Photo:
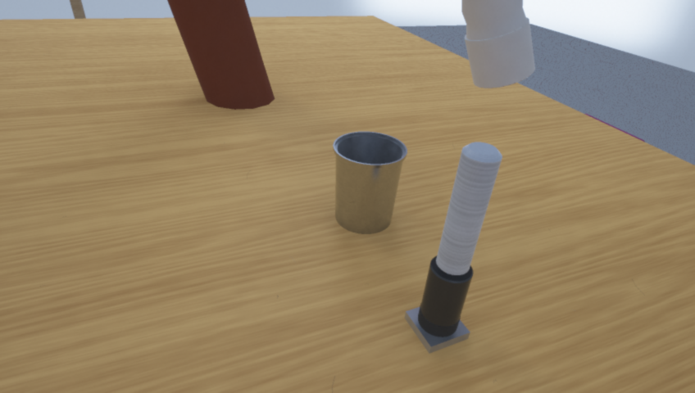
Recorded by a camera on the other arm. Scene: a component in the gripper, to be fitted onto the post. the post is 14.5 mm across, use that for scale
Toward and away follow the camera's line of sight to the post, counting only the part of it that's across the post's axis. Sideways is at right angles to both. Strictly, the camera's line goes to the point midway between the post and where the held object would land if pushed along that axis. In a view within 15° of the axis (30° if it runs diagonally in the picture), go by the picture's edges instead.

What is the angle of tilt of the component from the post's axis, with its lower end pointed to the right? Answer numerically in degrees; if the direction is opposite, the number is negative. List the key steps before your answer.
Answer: Lower end at (503, 75)
20 mm back along its center line: (493, 16)
If it were straight, that would be at (520, 12)
The difference has a component of 24.6 px to the left
At about 3.3 px/mm, that's 24.6 / 3.3 = 7.5 mm
Its top leans asin(7.5 / 20) = 22° that way, so its lower end points to the right
=> +22

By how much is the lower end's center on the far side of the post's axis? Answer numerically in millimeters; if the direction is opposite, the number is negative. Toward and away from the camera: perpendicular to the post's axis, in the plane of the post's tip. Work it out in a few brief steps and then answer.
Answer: Lower end at (503, 75), post at (483, 148)
Gap along the axis ≈ 25.4 mm
Pushed straight on, it lands at (485, 143)
Its miss has a component of 5.6 px further from the camera
Scale that way ≈ 1.11 px/mm
Offset = 5.6 / 1.11 = 5.0 mm
=> +5.0
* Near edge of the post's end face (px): (481, 154)
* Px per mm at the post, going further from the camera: 1.1
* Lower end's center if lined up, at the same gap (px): (501, 79)
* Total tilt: 23 degrees
